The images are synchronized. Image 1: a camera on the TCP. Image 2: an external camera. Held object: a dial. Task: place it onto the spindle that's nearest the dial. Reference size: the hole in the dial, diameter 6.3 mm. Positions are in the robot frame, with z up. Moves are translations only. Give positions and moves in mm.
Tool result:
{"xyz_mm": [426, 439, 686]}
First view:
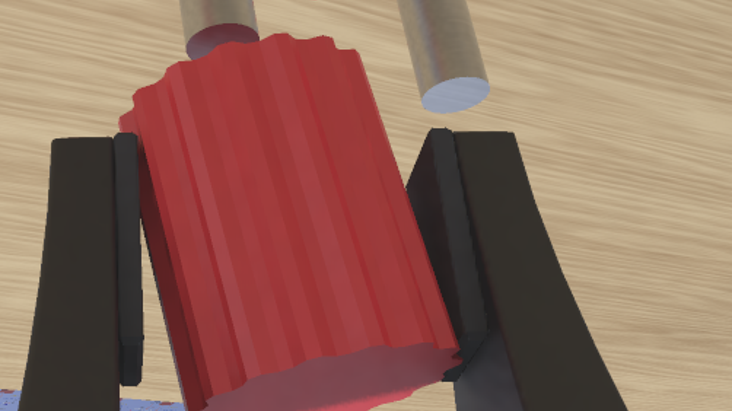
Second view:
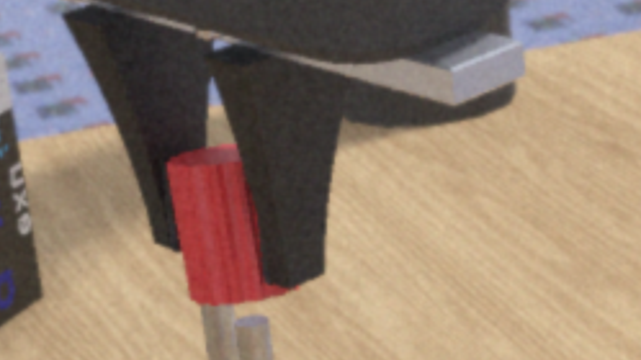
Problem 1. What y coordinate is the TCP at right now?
439
